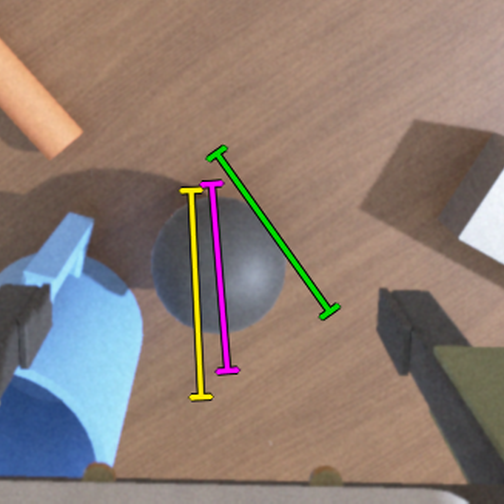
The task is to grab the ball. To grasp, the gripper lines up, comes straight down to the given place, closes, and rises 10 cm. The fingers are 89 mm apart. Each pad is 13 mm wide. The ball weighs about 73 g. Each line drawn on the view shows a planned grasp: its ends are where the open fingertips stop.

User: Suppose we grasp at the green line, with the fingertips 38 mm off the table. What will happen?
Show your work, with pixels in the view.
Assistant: Open fingertips: (216, 153) and (329, 311)
Way in: clear.
The fingers overlap it by 13 mm from their tips.
They meet a corner or a slope.
That's too steep for friction to hold.
Answer: It slips out as the fingers close.
